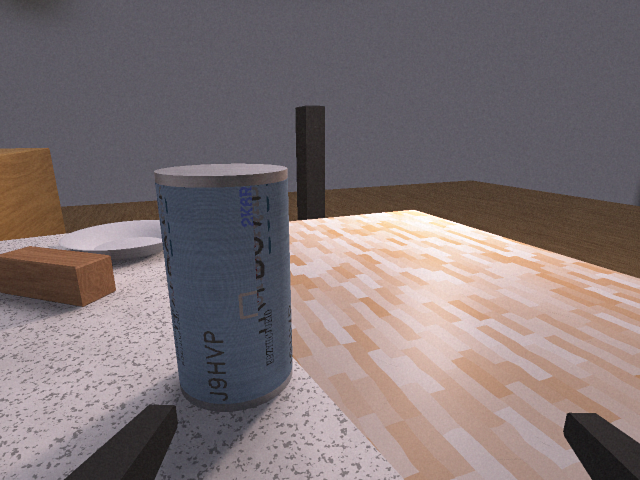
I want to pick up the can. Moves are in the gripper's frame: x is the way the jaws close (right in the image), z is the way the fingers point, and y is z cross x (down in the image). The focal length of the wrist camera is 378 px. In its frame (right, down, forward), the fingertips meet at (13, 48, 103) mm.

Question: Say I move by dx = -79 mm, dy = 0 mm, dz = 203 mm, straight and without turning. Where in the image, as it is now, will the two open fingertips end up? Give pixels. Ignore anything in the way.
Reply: (179, 229) and (310, 230)

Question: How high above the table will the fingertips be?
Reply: 65 mm

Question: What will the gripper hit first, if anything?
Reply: The can

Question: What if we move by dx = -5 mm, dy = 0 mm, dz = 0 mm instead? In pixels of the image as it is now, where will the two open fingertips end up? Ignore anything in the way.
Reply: (158, 414) and (545, 422)

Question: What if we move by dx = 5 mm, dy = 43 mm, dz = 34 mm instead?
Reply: (234, 445) and (505, 451)
